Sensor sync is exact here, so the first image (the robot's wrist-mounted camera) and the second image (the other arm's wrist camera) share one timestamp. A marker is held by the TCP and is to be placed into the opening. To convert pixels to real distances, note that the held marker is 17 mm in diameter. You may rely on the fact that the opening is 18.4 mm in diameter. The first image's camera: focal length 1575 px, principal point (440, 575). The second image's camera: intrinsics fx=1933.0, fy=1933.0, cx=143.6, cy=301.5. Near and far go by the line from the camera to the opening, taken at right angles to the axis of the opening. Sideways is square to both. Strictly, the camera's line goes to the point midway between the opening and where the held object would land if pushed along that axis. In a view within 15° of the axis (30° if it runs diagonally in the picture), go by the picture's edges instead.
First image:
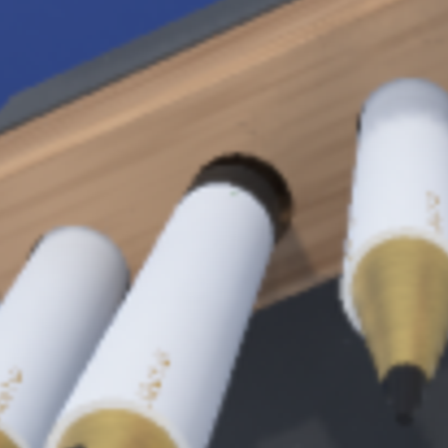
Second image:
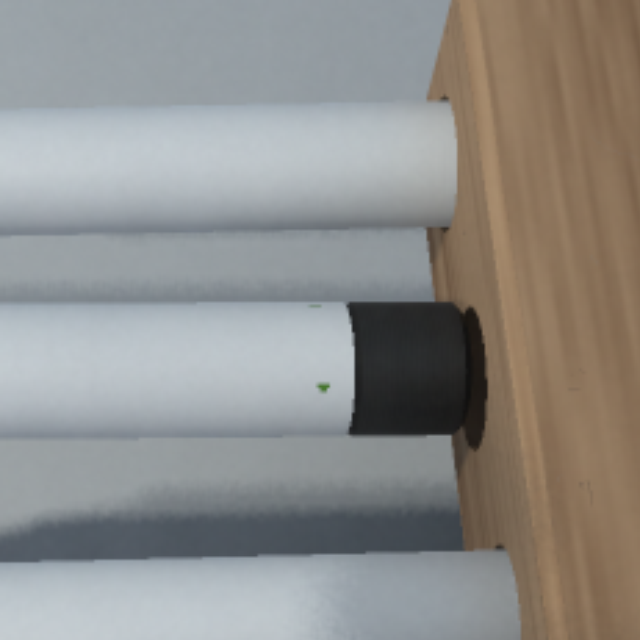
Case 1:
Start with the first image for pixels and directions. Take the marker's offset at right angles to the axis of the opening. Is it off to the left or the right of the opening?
left
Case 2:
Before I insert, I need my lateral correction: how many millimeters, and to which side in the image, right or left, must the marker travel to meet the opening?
1.0 mm, right
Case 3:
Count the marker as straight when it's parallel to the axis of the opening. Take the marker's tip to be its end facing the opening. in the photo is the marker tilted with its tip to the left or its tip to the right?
right
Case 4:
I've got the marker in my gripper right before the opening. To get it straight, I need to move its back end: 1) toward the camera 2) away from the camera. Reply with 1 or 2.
2
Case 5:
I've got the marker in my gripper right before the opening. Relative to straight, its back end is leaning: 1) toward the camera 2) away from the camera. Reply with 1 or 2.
1
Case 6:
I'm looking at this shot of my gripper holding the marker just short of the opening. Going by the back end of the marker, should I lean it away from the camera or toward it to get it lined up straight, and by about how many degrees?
Away from the camera, 2°
